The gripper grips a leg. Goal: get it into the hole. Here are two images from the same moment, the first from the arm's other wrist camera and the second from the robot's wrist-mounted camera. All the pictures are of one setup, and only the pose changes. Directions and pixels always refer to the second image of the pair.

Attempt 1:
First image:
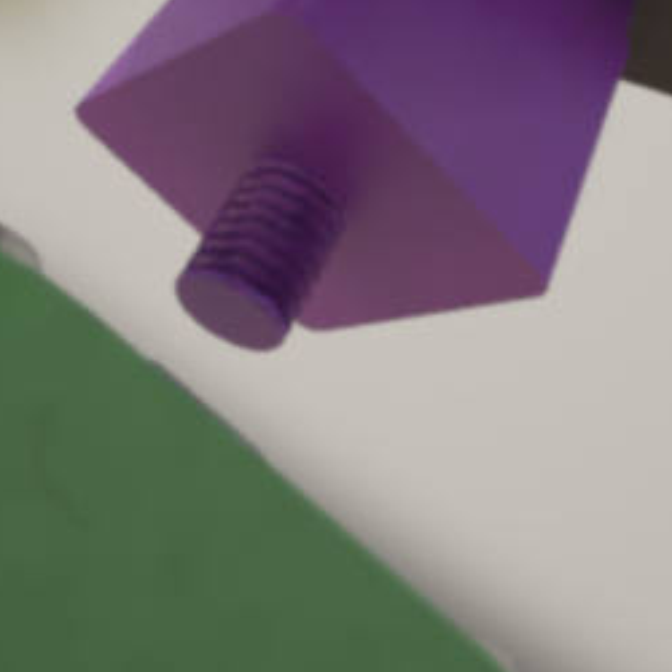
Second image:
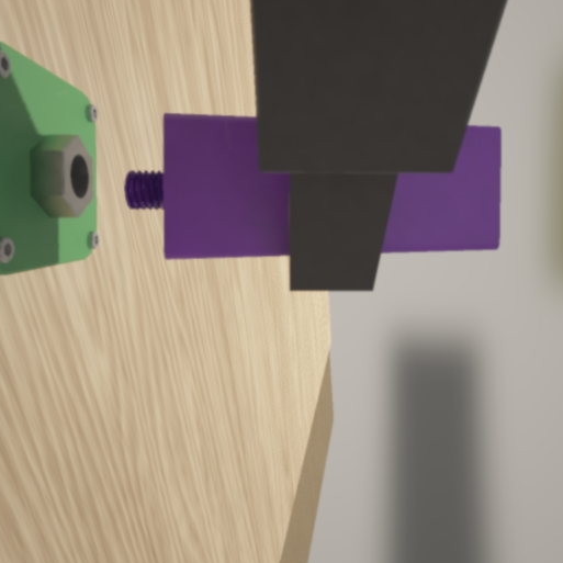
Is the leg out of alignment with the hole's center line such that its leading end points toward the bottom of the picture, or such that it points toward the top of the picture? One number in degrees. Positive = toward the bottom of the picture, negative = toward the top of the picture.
0
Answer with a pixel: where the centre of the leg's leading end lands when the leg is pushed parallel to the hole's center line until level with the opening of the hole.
(85, 190)
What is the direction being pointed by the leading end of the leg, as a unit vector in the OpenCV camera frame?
[-1.00, 0.00, -0.02]
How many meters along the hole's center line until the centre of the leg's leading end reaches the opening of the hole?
0.0110 m

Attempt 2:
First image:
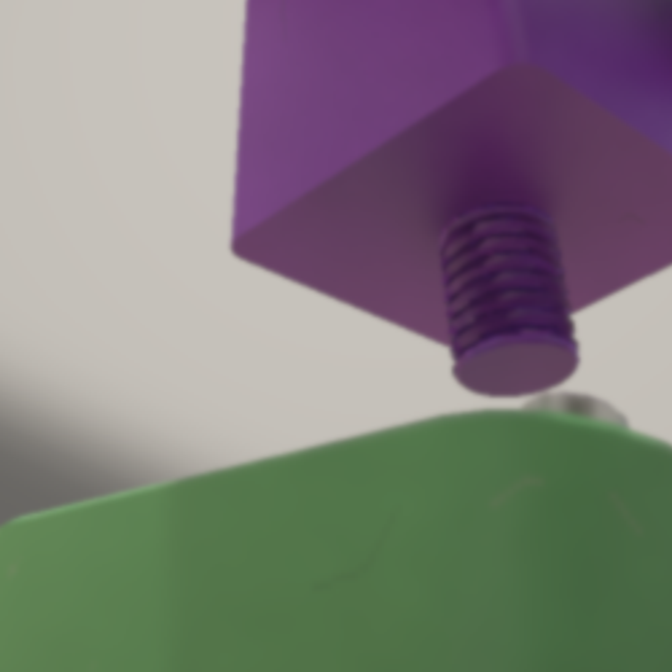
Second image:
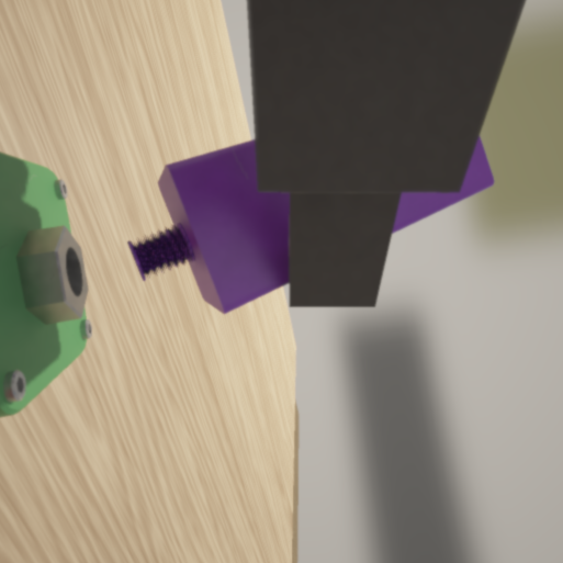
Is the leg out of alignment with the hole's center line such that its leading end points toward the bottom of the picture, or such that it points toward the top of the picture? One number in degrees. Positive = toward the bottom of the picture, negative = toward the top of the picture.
+12
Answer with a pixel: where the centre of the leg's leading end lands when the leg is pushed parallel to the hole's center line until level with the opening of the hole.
(78, 271)
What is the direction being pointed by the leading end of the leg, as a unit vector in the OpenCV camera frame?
[-0.88, 0.36, -0.31]
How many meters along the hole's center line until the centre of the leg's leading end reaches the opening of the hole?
0.0119 m
